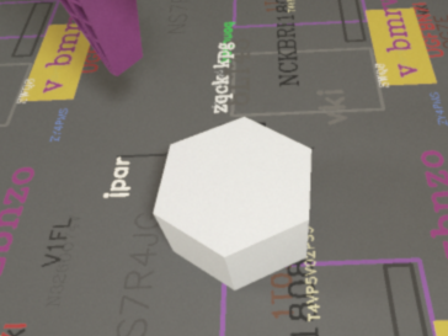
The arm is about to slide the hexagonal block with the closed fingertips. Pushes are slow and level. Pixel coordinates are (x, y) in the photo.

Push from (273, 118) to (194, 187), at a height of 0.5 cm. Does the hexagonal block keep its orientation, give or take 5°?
No
